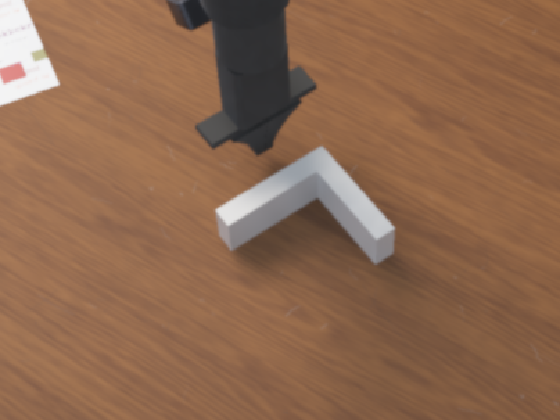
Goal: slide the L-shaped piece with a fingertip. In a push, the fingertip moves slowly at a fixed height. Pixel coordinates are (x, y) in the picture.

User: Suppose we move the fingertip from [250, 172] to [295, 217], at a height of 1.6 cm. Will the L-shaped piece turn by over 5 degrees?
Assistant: Yes.
